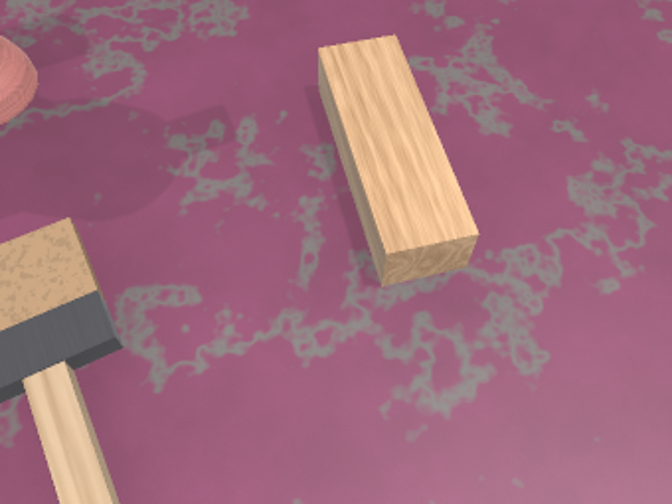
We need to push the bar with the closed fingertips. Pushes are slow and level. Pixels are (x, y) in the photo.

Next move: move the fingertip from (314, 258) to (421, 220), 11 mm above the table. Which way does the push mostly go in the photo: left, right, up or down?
right

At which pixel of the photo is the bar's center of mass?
(389, 153)

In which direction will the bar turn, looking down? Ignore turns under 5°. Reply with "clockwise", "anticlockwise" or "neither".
anticlockwise
